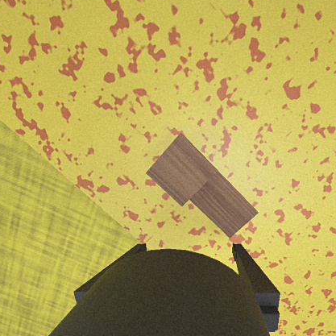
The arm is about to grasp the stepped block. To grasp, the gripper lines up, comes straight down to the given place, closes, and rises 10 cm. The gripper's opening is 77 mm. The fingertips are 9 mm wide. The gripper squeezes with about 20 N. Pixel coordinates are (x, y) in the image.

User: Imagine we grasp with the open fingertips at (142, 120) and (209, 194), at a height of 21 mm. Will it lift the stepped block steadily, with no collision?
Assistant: Yes
